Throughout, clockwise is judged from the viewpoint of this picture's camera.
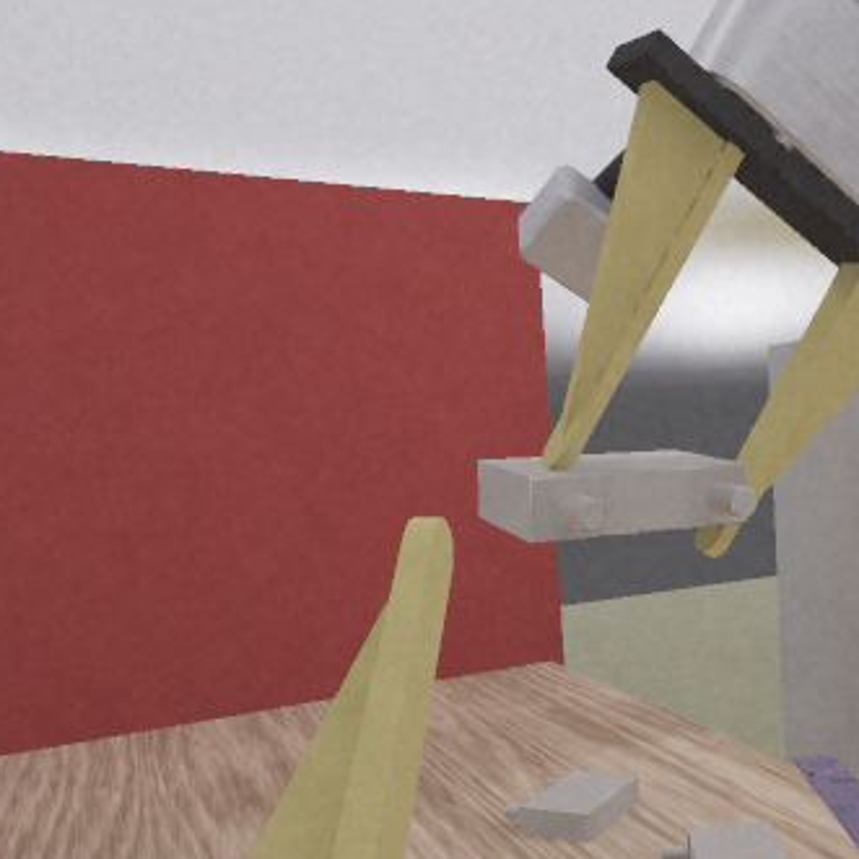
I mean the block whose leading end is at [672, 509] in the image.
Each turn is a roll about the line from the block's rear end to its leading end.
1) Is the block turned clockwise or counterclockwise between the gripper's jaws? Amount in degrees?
counterclockwise, 30 degrees

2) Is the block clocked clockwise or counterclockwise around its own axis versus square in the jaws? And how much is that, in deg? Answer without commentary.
counterclockwise, 30 degrees
